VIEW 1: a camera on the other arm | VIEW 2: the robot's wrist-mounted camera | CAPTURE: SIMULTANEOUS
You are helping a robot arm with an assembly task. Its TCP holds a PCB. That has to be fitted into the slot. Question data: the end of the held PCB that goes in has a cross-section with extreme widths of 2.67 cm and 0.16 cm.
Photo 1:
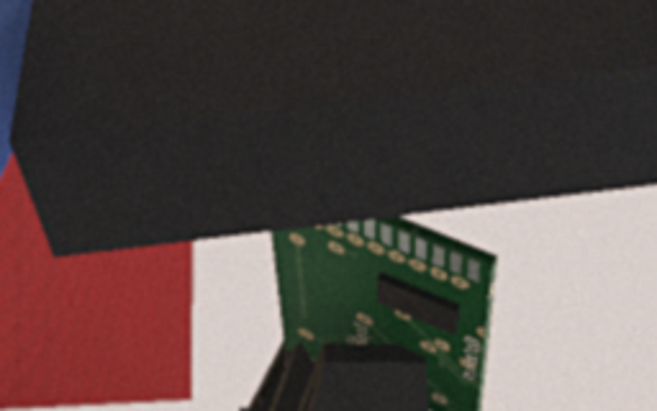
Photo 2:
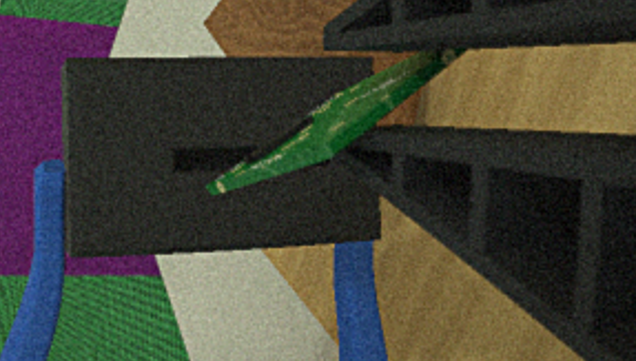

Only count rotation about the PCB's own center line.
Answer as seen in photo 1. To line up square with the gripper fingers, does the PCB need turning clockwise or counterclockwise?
counterclockwise
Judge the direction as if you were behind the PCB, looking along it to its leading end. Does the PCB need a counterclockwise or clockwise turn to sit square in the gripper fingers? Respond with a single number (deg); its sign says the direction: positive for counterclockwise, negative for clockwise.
-31
